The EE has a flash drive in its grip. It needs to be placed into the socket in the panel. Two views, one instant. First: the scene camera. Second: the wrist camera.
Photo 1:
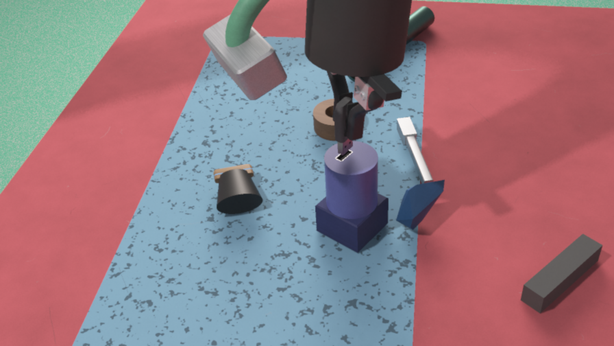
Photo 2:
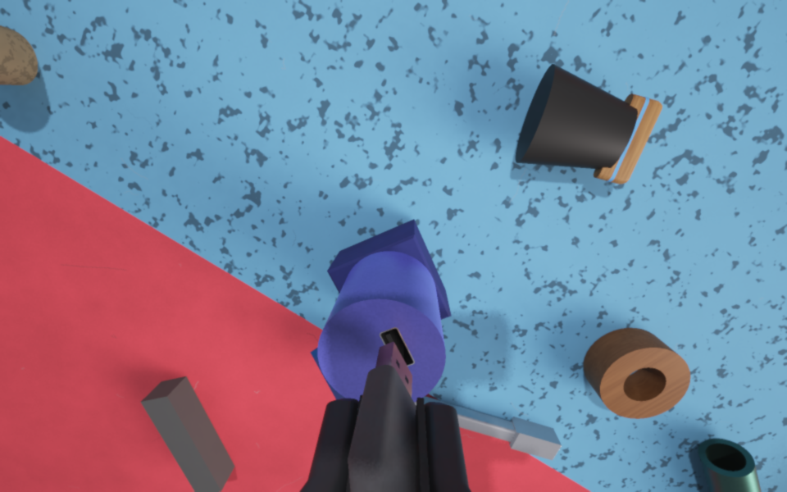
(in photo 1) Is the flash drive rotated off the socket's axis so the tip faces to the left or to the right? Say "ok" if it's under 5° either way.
ok
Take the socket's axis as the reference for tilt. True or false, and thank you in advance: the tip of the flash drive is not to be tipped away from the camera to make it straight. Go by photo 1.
True
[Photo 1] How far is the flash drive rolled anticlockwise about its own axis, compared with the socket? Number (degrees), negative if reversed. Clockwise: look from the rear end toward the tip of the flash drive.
2
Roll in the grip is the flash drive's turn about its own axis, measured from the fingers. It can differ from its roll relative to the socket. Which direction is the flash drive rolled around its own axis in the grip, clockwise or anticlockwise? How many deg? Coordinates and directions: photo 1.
28° anticlockwise
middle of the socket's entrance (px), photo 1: [344, 155]
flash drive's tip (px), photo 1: [345, 149]
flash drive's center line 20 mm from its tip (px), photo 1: [344, 127]
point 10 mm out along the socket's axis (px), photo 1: [343, 143]
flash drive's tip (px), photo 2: [396, 361]
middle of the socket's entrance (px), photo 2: [397, 348]
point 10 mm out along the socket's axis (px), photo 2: [395, 371]
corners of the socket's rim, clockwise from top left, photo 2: [379, 333], [396, 327], [414, 362], [398, 368]
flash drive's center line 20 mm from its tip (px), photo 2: [389, 416]
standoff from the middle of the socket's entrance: 4 mm
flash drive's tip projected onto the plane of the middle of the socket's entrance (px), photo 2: [396, 351]
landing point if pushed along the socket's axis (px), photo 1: [345, 154]
